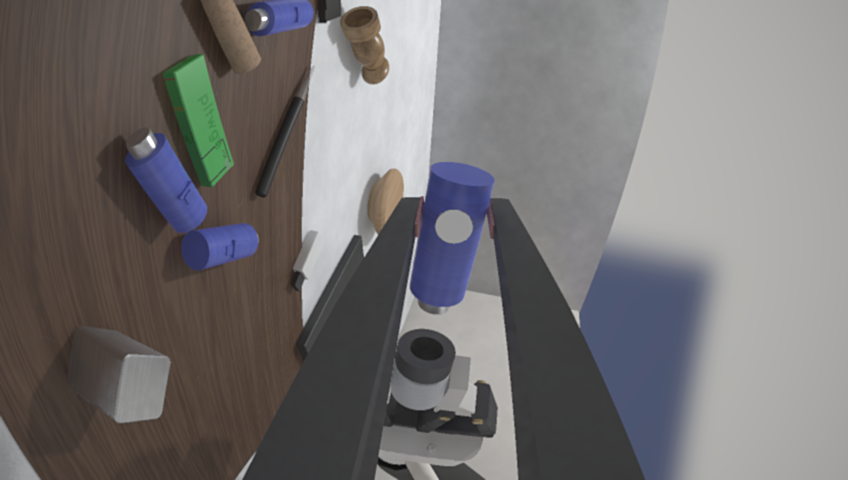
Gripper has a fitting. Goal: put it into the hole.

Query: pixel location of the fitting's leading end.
(433, 304)
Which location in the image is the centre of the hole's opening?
(426, 348)
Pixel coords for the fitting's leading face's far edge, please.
(435, 295)
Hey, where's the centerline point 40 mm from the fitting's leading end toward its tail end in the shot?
(456, 200)
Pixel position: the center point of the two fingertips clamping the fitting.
(455, 202)
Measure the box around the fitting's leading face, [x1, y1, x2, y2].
[417, 294, 449, 314]
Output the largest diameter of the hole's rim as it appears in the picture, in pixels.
34 px
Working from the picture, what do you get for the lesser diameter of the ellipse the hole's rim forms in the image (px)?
23 px
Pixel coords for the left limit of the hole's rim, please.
(410, 344)
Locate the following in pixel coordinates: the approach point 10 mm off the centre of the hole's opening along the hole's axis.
(431, 327)
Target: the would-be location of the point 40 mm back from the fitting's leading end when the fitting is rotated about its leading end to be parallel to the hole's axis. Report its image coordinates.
(455, 199)
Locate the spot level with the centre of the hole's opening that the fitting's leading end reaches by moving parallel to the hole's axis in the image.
(427, 333)
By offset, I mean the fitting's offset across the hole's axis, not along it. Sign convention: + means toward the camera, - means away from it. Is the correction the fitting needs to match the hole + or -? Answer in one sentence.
The correction is +.
